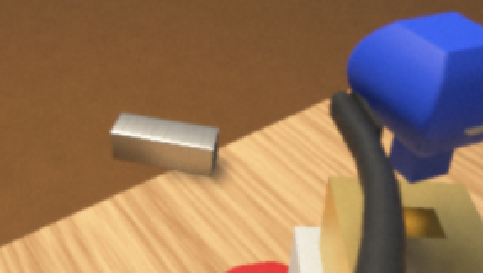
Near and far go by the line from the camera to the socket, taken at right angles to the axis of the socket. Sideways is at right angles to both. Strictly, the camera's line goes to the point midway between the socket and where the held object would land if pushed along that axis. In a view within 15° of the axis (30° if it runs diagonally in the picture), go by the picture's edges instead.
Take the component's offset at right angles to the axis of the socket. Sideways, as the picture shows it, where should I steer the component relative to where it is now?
Further right

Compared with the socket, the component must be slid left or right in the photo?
Right

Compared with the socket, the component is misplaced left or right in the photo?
Left

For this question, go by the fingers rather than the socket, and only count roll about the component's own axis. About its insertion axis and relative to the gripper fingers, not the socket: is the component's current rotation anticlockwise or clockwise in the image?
anticlockwise

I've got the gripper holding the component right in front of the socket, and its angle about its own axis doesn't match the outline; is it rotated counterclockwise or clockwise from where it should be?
It's rotated 25° counterclockwise from where it should be.

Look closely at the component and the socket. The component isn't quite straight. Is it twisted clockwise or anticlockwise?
anticlockwise

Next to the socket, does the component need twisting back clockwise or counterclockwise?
clockwise

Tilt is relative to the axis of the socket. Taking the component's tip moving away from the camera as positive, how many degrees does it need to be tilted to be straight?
3°

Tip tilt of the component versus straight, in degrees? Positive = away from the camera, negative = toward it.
-3°

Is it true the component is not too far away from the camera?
No

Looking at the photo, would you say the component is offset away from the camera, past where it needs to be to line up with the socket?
Yes
